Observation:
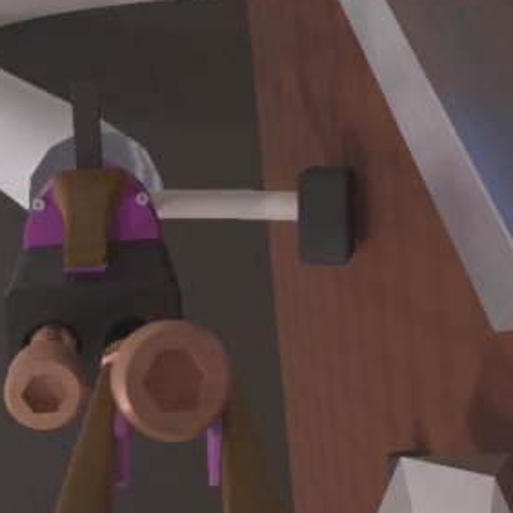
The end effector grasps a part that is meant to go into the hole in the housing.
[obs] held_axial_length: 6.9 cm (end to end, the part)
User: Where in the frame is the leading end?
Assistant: (125, 364)

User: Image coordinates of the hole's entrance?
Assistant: (134, 343)

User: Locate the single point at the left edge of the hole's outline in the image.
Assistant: (110, 345)

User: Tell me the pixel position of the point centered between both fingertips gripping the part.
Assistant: (169, 383)

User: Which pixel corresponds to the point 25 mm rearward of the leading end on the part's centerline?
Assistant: (138, 368)

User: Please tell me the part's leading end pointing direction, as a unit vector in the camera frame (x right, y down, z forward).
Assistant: [-0.20, 0.19, 0.96]

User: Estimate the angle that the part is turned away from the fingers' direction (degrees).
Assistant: 38.8°

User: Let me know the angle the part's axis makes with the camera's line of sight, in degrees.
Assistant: 7.0°

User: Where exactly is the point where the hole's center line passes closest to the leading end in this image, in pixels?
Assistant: (137, 375)

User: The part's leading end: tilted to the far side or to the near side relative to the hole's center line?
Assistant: Far side

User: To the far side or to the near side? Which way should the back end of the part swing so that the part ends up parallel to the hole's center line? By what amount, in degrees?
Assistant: Far side, 20.0°

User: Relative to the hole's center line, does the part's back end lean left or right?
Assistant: Right

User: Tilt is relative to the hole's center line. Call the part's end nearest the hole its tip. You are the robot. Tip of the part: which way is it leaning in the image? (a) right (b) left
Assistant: b

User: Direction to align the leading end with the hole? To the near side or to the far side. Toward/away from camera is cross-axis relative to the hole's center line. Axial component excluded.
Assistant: Far side

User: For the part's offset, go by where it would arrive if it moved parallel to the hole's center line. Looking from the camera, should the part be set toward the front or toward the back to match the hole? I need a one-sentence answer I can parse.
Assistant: It should be set toward the back.
